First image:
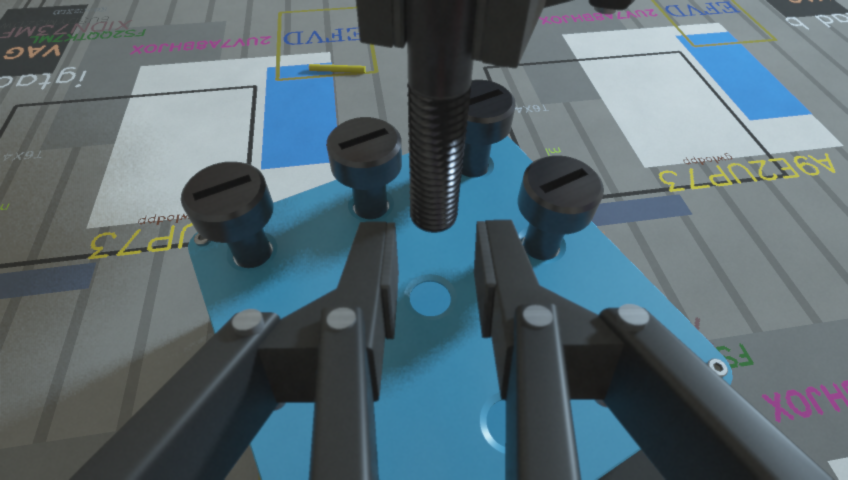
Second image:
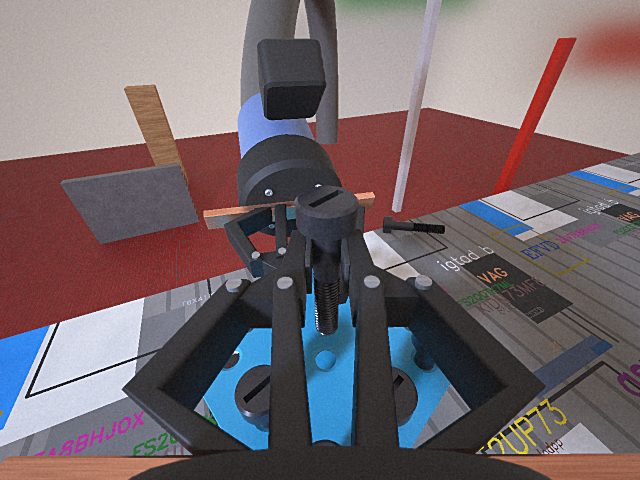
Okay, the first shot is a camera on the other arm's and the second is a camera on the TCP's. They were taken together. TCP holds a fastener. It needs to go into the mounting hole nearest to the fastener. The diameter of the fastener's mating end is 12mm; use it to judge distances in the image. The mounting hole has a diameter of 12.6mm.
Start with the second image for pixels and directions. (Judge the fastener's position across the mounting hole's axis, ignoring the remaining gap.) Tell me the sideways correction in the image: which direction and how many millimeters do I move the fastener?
Left, 0.6 mm

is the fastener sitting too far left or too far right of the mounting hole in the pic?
too far right

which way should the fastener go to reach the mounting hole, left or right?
left

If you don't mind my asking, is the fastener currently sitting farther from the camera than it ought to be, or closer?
closer

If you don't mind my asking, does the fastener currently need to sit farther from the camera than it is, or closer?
farther

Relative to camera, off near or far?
Near
